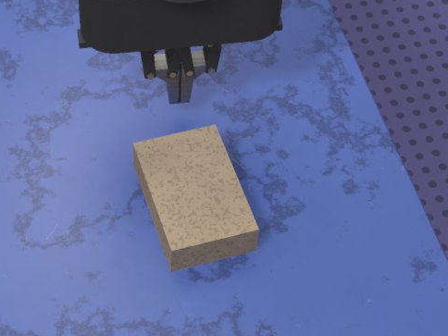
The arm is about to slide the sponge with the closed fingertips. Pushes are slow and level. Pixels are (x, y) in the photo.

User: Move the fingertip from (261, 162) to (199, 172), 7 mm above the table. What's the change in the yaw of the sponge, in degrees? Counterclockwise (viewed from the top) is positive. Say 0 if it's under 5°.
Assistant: 29
